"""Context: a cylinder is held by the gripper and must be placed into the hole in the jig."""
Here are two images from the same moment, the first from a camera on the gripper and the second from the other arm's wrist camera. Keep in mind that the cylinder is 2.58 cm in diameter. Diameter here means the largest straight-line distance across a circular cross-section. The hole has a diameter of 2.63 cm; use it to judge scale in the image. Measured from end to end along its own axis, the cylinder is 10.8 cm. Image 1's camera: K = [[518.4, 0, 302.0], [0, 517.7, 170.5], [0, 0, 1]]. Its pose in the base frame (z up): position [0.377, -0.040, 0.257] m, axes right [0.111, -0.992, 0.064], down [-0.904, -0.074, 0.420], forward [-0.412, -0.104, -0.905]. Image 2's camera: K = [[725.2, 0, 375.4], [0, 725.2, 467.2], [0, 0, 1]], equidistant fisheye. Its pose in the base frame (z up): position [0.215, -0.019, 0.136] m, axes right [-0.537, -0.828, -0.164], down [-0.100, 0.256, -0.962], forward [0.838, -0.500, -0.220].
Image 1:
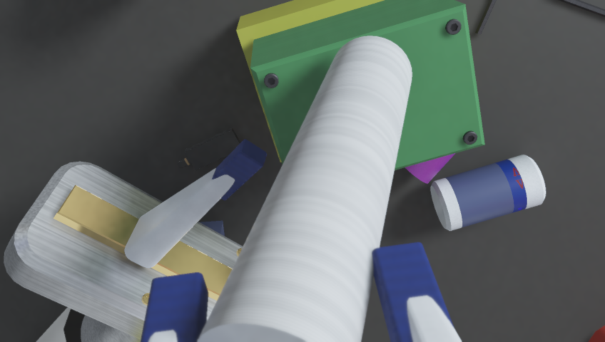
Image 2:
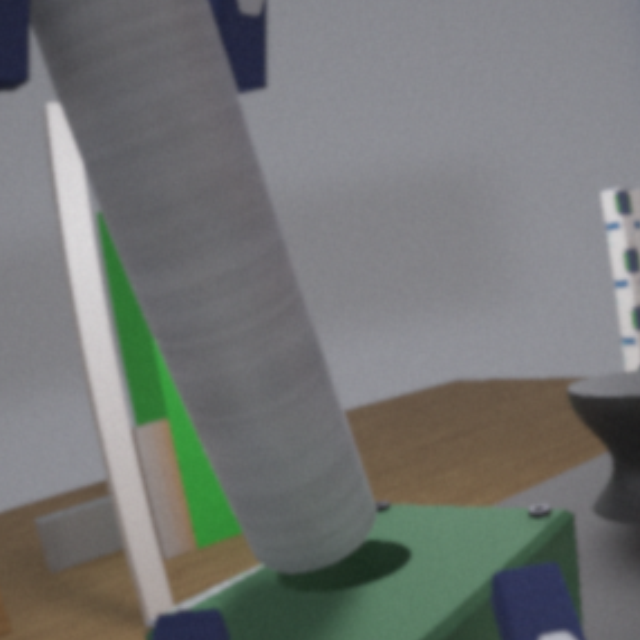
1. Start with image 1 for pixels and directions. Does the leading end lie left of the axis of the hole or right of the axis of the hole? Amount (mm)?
0.6 mm left
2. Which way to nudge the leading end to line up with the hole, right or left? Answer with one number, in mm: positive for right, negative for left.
0.6
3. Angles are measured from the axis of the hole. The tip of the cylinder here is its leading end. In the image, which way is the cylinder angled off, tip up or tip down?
Tip up
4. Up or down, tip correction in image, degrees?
Down 12°
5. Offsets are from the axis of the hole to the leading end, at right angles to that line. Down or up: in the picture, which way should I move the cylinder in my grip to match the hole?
down
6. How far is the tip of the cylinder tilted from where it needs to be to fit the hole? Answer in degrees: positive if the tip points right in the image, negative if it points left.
+18°
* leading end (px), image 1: [371, 74]
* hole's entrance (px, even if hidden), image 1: [367, 90]
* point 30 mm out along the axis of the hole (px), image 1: [386, 120]
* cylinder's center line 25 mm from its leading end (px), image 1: [357, 113]
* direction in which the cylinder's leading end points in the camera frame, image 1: [0.25, -0.59, 0.77]
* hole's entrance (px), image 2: [343, 564]
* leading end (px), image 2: [312, 526]
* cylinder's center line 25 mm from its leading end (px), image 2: [270, 419]
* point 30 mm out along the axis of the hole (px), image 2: [314, 409]
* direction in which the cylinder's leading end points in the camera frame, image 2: [0.26, 0.80, 0.55]
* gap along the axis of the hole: 6.8 mm
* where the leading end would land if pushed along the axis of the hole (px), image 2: [319, 558]
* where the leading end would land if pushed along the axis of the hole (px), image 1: [367, 69]
